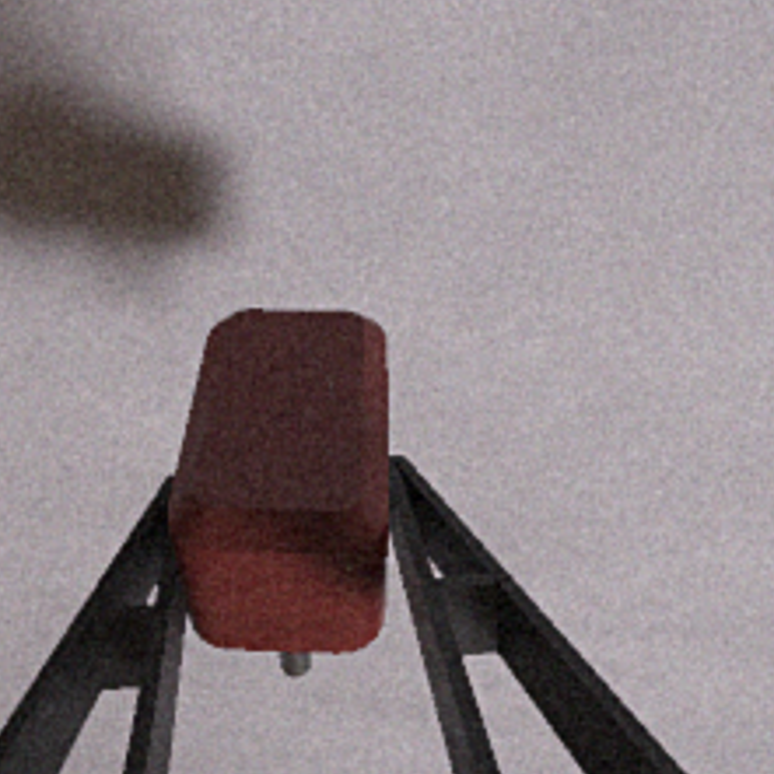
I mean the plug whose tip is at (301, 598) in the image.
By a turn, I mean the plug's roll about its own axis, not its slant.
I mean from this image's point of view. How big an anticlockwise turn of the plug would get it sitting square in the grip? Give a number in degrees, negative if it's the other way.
8.1

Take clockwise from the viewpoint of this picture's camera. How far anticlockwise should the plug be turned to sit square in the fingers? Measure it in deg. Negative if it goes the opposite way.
8.1

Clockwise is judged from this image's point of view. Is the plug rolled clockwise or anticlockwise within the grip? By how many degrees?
8.1° clockwise

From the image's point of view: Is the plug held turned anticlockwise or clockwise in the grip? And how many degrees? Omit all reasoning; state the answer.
8.1° clockwise
